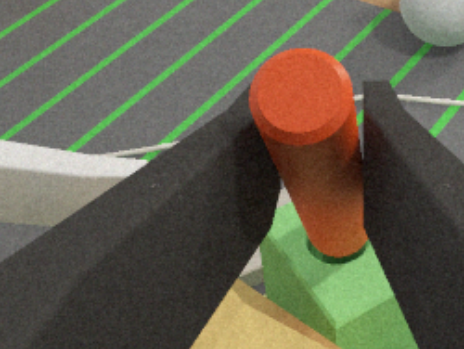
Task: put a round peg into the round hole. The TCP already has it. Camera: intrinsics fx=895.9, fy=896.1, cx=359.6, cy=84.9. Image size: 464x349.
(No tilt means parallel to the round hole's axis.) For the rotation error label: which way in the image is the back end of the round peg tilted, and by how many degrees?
Left, 3°
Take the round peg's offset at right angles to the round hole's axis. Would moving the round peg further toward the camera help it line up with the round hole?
No
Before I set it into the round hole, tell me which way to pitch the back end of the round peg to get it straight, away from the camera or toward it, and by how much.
Away from the camera by 25°
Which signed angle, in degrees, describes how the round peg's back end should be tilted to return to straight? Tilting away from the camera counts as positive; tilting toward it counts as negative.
+25°
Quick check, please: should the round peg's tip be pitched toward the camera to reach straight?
Yes
